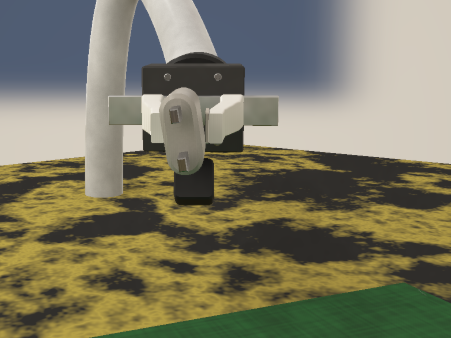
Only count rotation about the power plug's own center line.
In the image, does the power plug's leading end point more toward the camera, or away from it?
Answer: Toward
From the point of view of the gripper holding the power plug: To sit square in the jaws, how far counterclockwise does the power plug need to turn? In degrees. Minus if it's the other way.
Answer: +9
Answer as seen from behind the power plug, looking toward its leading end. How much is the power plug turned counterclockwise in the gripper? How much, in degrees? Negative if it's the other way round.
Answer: -9
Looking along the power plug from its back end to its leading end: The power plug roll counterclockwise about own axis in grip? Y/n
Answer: No
